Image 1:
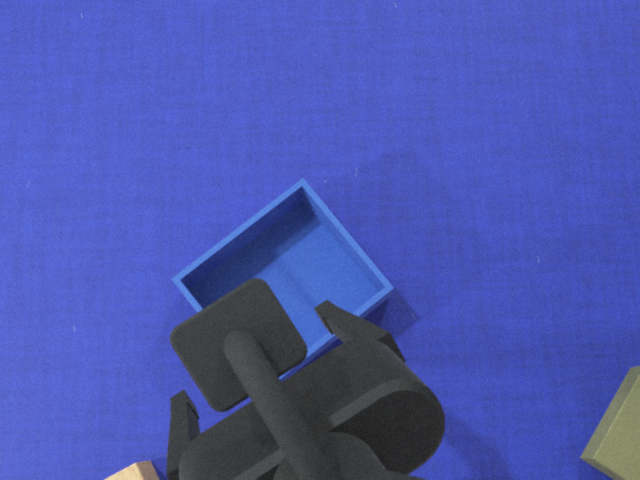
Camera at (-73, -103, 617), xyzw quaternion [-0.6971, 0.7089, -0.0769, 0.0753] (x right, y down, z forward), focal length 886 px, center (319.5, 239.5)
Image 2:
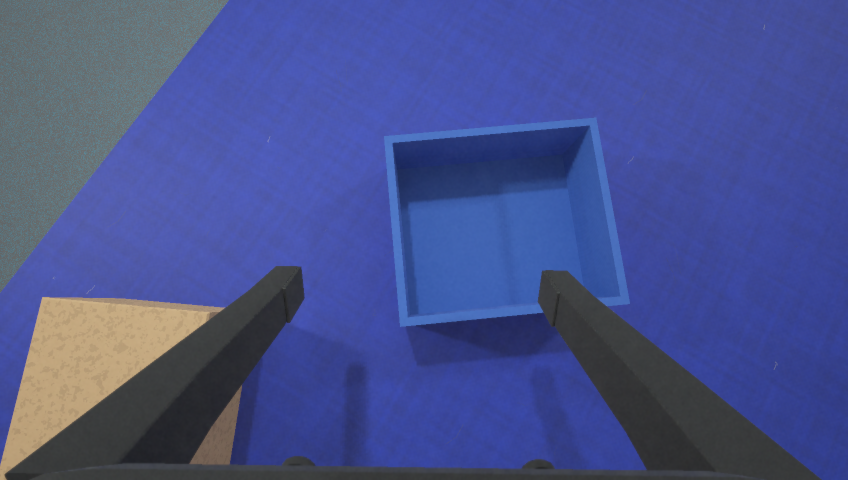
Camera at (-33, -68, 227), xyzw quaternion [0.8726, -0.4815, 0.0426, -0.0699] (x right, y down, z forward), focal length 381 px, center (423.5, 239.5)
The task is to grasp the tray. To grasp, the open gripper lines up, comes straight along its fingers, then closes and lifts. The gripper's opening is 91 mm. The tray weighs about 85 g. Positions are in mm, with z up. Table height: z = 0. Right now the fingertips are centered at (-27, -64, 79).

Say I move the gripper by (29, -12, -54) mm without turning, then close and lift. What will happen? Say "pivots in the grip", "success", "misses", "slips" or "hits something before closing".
success

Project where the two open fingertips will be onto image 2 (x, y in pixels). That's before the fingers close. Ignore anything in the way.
(383, 253) and (553, 256)

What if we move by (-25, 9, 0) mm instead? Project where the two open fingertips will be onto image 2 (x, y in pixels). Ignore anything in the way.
(245, 325) and (486, 328)

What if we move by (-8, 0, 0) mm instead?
(291, 300) and (529, 304)
